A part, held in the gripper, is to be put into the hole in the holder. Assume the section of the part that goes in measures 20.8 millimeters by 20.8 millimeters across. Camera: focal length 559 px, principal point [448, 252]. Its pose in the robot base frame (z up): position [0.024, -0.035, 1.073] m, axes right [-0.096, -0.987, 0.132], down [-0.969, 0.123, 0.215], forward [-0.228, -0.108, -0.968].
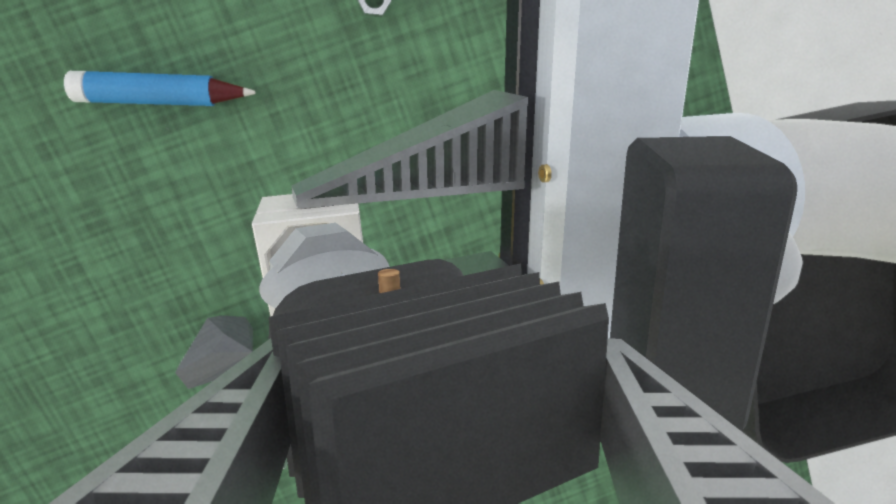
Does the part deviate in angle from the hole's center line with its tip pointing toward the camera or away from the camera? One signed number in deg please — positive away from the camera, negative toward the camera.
7
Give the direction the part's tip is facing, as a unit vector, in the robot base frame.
[0.10, 0.35, -0.93]
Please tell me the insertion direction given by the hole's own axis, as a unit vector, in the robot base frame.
[0.17, 0.04, -0.98]
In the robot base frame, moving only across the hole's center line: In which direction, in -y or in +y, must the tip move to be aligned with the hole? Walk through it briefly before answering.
Move right ≈ -1.2 mm, along [-0.21, -0.98, -0.08]
Move away from the camera ≈ 5.5 mm, along [-0.96, 0.22, -0.16]
y: -1.2 × -0.98 + 5.5 × 0.22 = 2.4 mm
Answer: +y
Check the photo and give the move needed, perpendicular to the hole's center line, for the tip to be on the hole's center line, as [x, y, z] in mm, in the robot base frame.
[-5.0, 2.3, -0.8]
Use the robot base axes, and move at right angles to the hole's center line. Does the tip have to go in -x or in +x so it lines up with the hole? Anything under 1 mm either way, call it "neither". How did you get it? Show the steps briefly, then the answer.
Move right ≈ -1.2 mm, along [-0.21, -0.98, -0.08]
Move away from the camera ≈ 5.5 mm, along [-0.96, 0.22, -0.16]
x: -1.2 × -0.21 + 5.5 × -0.96 = -5.0 mm
Answer: -x
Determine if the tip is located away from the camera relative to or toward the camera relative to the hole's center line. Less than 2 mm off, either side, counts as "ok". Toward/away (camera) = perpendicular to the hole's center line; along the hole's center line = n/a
Toward
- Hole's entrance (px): [314, 266]
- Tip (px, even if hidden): [318, 270]
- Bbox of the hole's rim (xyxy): [267, 224, 358, 305]
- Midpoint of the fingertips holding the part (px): [447, 368]
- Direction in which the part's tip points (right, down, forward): [-0.48, -0.26, 0.84]
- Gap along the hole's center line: 14.9 mm
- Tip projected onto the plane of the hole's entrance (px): [320, 245]
